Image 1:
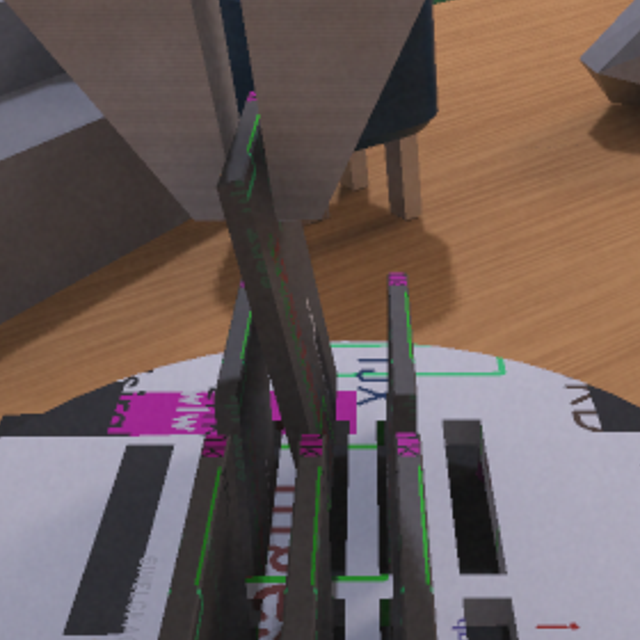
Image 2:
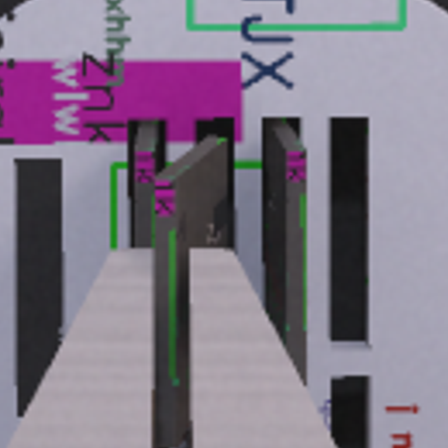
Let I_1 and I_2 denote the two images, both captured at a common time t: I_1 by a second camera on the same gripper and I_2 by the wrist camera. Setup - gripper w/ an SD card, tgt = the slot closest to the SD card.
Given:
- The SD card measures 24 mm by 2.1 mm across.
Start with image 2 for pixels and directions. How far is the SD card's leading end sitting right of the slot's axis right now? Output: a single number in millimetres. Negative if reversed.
0

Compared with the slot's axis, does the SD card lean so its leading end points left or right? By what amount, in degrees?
Right, 10°

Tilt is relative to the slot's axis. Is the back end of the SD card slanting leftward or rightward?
It slants leftward.

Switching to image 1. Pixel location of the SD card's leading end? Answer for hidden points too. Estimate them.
x=324, y=439

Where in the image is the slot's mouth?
x=326, y=490

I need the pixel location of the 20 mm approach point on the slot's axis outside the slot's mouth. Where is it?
x=320, y=321

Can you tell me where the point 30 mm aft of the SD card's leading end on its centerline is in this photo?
x=251, y=153

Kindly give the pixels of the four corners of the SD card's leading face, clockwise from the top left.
x=319, y=379, x=338, y=376, x=331, y=513, x=308, y=516

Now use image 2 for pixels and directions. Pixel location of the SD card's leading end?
x=217, y=246

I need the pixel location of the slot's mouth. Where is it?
x=215, y=234

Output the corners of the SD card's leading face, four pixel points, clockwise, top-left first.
x=208, y=136, x=227, y=136, x=226, y=356, x=207, y=355

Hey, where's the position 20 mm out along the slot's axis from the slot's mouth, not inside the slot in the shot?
x=221, y=270

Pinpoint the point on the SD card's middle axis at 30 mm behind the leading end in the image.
x=168, y=308

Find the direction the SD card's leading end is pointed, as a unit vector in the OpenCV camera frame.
[0.18, -0.02, 0.98]

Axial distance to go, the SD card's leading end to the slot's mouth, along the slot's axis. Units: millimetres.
7 mm

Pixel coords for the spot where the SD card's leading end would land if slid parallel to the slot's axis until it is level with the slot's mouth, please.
x=215, y=235

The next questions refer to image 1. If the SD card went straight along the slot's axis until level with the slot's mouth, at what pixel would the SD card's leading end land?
x=326, y=491
